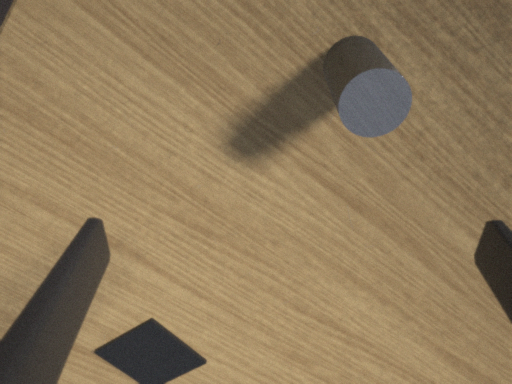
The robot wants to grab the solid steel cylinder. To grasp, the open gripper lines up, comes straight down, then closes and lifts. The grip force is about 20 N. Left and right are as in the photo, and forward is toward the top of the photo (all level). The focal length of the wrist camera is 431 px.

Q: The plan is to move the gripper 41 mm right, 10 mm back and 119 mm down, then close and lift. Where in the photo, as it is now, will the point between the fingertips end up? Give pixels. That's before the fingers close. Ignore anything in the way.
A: (359, 101)

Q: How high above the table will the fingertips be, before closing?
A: 29 mm

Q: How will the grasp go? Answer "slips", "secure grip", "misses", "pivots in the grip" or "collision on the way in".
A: secure grip

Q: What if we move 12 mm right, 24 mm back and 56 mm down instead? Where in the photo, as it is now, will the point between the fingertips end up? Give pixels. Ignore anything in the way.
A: (311, 195)

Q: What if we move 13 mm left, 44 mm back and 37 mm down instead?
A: (246, 265)

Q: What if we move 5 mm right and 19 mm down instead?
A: (305, 196)

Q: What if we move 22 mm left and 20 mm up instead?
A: (196, 299)

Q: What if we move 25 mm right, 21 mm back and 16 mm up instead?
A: (396, 347)

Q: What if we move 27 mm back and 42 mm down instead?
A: (281, 222)

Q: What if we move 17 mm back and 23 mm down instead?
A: (285, 234)

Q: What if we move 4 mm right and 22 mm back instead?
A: (303, 300)
